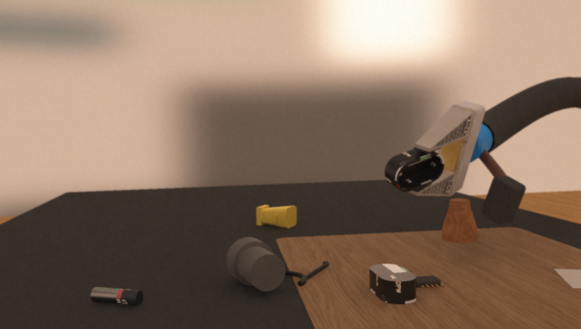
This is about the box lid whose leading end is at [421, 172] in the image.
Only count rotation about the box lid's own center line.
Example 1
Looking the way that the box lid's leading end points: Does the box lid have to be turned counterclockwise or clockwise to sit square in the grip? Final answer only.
Counterclockwise
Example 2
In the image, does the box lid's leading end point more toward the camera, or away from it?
Toward
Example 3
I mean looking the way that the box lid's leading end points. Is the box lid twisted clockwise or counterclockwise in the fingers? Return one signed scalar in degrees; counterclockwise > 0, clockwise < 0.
-20
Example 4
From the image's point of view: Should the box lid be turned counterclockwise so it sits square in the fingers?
No
